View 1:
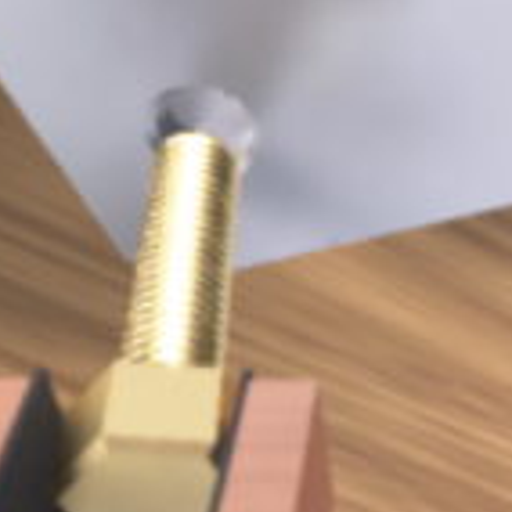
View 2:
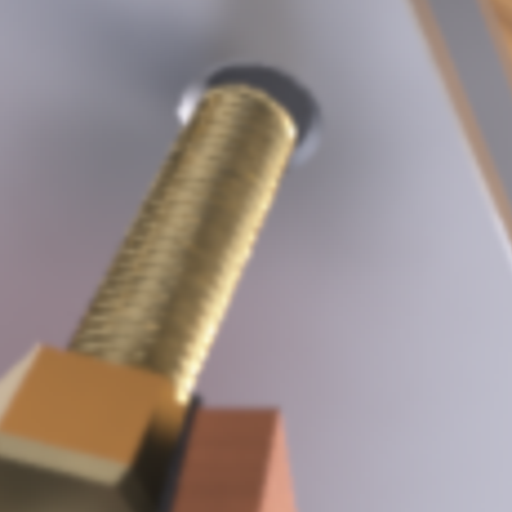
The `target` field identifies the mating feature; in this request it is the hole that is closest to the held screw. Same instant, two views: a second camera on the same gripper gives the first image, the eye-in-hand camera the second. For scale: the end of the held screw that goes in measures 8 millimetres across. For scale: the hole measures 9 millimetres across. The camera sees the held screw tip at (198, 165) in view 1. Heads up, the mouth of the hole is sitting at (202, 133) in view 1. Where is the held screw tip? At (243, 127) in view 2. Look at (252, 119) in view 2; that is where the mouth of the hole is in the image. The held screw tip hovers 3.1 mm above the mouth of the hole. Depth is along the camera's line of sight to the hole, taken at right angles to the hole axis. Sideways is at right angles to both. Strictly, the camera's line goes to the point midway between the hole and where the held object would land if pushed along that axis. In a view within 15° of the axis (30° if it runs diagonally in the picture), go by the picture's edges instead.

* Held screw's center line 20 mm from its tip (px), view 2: (158, 306)
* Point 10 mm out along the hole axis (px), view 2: (231, 199)
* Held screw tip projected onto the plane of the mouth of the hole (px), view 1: (204, 145)
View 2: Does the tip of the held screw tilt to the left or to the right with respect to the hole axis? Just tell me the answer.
Right
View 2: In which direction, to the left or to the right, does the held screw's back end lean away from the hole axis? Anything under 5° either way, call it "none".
Left
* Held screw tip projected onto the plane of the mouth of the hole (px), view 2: (249, 104)
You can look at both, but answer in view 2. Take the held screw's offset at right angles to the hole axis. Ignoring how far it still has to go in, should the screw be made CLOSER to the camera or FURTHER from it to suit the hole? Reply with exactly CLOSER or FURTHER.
FURTHER
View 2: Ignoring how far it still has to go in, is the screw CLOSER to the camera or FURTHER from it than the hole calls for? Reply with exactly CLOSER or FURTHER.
CLOSER
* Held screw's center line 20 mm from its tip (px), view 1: (178, 316)
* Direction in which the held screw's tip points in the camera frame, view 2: [0.11, -0.64, 0.76]
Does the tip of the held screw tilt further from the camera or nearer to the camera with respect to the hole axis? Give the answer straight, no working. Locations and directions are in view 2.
Nearer
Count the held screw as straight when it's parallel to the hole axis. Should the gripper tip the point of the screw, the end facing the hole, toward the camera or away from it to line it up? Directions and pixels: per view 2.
Away from it
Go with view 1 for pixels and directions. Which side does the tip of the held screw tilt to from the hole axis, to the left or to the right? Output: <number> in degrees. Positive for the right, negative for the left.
-6
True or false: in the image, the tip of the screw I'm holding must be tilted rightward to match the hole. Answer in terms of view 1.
True
